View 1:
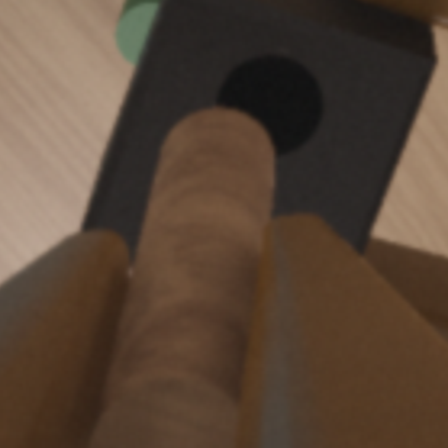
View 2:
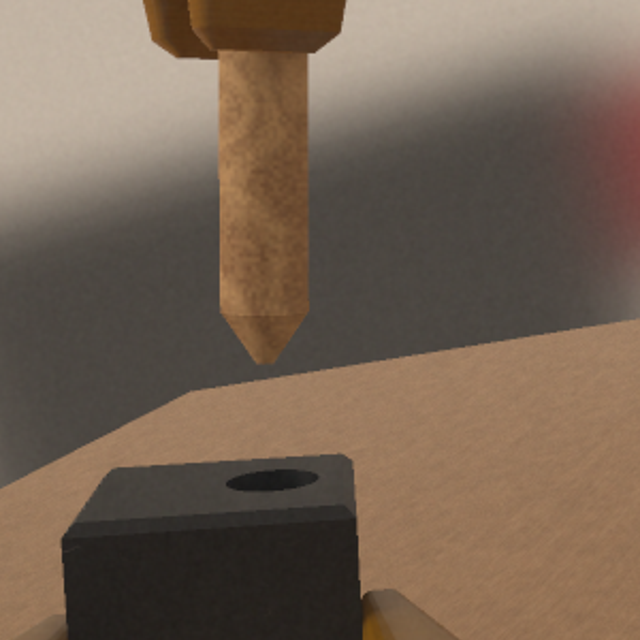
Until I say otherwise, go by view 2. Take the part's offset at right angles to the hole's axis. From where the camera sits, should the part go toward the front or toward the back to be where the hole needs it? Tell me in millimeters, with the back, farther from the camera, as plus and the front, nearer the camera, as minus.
-3.8 mm

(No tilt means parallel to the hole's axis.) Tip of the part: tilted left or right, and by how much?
Left by 3°
